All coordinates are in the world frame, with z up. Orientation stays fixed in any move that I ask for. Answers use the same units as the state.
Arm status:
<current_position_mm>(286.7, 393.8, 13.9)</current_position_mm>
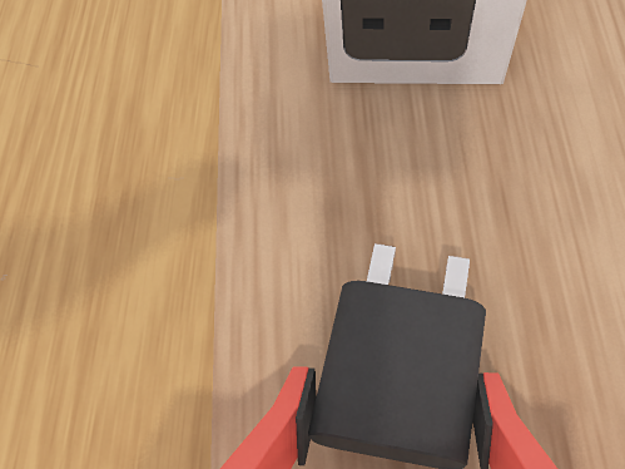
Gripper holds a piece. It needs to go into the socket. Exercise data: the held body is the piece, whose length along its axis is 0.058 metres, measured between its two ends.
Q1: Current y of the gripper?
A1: 393.8
